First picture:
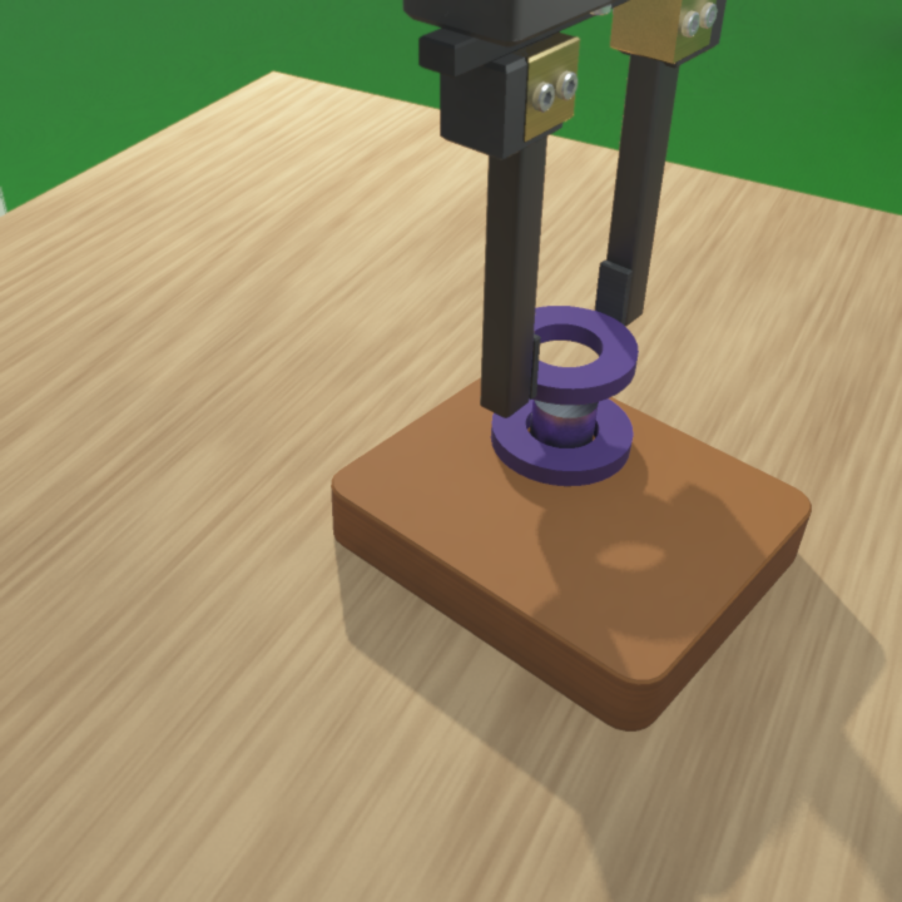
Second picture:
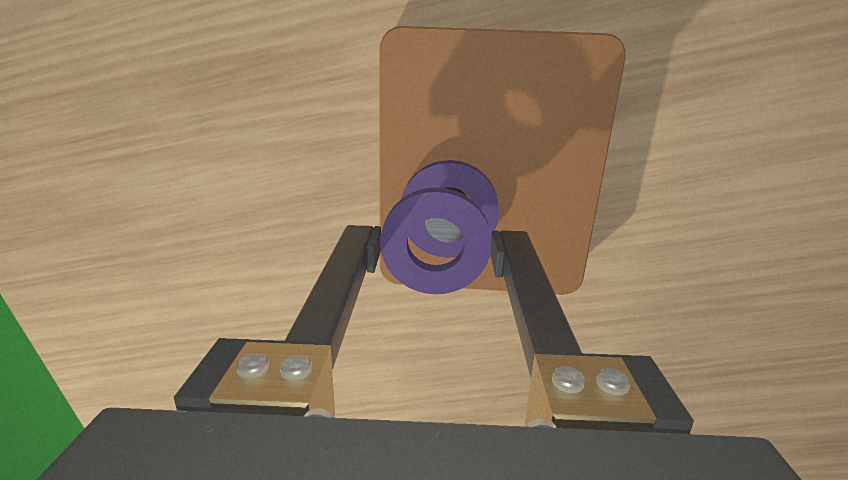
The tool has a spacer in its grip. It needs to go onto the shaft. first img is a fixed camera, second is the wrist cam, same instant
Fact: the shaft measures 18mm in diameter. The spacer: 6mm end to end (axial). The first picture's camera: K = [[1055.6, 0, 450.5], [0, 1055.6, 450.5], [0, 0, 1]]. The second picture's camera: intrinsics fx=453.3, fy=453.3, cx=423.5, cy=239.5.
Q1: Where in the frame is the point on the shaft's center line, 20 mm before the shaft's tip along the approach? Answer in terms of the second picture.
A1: [447, 240]

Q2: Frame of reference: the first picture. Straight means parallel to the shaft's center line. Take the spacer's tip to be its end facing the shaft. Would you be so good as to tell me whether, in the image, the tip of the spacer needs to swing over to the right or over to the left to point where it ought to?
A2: It needs to swing 2° over to the left.

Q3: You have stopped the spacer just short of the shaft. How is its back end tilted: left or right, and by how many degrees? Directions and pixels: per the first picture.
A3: Left, 2°

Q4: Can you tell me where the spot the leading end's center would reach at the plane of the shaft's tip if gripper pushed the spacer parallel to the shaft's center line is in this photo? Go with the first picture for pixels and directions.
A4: [560, 384]

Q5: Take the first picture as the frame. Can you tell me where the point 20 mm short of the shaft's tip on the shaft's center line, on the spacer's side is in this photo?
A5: [574, 336]

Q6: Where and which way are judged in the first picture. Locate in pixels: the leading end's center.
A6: [563, 361]

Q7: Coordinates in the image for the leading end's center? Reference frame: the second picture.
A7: [435, 239]

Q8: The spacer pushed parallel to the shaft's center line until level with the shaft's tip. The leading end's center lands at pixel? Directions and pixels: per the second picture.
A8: [436, 231]

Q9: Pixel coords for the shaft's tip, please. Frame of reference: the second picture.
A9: [448, 220]

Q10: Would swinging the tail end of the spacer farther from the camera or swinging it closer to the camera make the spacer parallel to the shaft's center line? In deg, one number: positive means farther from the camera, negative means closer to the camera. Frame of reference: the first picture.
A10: 1

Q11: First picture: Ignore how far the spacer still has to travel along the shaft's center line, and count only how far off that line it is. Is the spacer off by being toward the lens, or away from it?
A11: Away from the lens, 6.1 mm.

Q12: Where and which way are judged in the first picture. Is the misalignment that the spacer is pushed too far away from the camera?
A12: Yes

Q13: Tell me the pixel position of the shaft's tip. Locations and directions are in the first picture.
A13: [566, 398]

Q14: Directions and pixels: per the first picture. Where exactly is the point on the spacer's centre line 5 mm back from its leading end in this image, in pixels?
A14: [564, 346]
